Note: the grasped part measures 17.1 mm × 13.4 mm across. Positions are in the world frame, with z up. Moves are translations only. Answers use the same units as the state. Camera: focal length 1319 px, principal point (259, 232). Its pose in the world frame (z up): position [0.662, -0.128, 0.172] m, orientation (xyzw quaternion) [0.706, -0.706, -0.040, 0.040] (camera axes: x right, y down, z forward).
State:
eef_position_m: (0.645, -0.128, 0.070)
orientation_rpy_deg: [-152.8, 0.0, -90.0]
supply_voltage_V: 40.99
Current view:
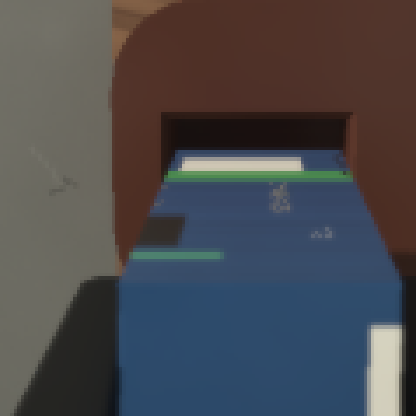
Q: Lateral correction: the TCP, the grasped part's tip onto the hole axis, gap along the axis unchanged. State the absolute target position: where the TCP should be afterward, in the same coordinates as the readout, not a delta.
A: (0.645, -0.128, 0.070)

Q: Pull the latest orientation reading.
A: [-152.8, 0.0, -90.0]
